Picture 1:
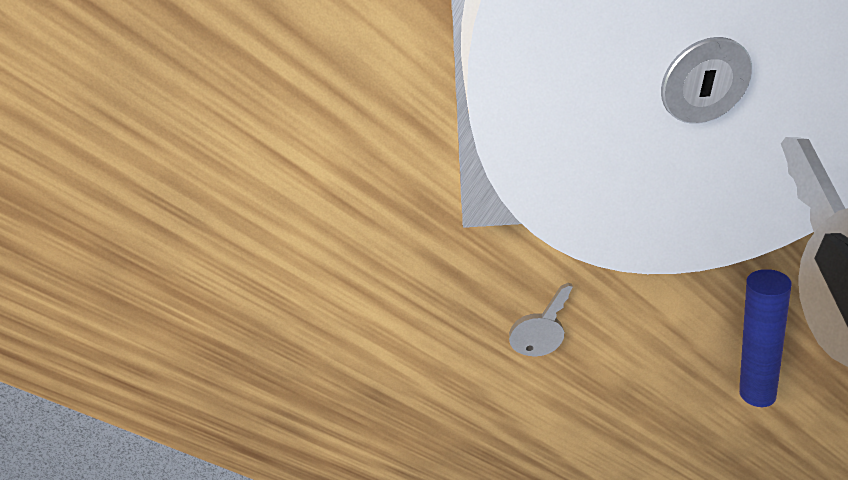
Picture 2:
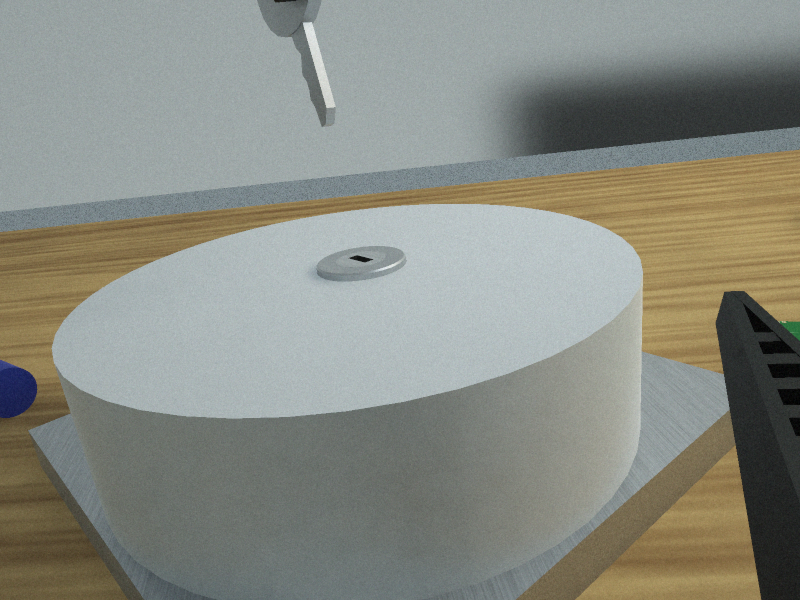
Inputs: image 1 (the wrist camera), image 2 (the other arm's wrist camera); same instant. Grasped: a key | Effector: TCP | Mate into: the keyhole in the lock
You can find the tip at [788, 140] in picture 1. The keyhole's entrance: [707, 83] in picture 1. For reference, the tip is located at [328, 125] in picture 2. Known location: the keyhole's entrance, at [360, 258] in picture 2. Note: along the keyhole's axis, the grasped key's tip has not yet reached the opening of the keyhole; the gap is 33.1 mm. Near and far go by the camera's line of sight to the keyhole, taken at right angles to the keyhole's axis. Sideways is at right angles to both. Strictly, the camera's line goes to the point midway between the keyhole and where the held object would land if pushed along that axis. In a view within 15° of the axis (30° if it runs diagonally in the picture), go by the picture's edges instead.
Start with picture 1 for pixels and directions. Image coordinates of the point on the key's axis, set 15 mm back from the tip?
[815, 195]

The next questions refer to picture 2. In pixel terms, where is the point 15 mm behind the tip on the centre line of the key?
[310, 61]

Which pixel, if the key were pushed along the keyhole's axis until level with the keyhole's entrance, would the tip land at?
[348, 261]

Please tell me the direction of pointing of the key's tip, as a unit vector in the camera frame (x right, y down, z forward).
[0.27, 0.96, 0.05]

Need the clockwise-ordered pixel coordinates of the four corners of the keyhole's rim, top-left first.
[347, 258], [356, 255], [374, 259], [364, 262]

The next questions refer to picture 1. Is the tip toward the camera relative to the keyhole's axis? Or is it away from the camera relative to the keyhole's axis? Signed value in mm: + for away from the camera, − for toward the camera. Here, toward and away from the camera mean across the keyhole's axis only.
+3.1

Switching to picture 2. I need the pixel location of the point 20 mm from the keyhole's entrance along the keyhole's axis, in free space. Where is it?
[349, 179]

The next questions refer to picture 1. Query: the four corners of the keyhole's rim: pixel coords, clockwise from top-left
[705, 70], [716, 69], [710, 96], [699, 97]

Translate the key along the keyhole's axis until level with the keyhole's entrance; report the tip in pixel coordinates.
[718, 86]

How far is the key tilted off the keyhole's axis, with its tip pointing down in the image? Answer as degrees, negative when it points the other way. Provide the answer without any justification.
-18

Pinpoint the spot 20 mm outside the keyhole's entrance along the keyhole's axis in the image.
[745, 112]
